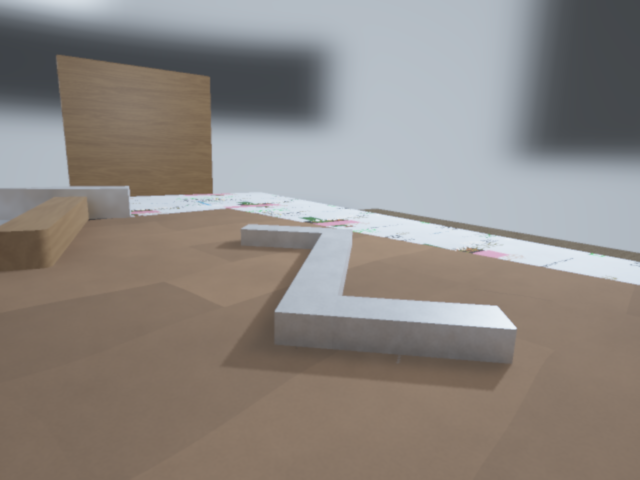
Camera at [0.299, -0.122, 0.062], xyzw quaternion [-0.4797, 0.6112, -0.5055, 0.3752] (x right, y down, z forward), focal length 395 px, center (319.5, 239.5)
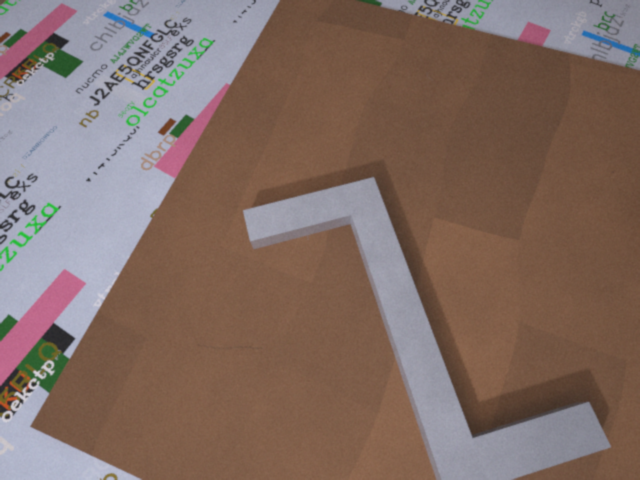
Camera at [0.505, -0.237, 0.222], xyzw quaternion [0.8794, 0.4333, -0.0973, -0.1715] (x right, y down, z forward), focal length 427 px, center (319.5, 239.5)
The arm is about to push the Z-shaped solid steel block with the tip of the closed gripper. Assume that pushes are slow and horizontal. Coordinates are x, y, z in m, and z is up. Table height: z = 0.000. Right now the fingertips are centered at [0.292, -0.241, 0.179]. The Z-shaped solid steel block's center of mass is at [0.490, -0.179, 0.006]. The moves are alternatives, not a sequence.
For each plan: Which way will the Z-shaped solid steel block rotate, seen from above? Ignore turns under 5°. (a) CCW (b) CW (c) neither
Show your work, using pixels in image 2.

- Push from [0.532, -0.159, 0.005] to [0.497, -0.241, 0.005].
Center of mass: [403, 317]
Path: [491, 361] to [313, 409]
Looking along the push, its line passes 0.031 m left of the center of mass.
Pushing on the left turns it clockwise.
Answer: b

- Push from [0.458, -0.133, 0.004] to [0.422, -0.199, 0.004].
Center of mass: [403, 317]
Path: [426, 223] to [292, 244]
Looking along the push, its line passes 0.050 m right of the center of mass.
Pushing on the right turns it counterclockwise.
Answer: a

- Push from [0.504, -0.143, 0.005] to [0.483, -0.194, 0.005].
Center of mass: [403, 317]
Path: [474, 297] to [372, 326]
The line of the push goes through the center of mass.
That leaves almost no lever to turn it.
Answer: c
